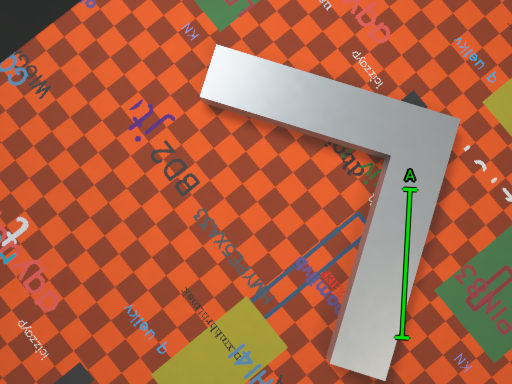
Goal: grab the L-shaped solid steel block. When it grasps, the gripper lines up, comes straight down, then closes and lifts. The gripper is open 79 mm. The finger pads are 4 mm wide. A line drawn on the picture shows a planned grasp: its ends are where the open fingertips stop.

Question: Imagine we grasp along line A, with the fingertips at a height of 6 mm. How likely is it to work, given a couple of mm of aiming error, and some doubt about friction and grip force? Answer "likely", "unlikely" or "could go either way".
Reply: unlikely

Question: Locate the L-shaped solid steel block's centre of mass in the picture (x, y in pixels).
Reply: [353, 180]
